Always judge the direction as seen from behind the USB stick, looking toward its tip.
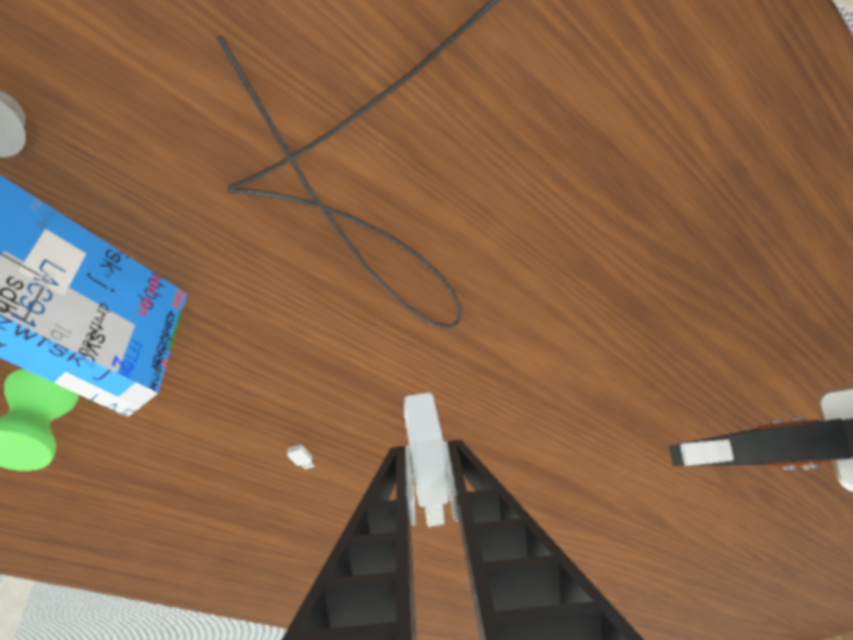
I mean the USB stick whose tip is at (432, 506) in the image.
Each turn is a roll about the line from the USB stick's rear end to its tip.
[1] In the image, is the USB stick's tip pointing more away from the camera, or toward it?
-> Away
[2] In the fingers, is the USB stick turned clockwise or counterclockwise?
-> Counterclockwise
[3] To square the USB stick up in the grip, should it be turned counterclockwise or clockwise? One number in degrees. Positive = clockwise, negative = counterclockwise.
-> 4
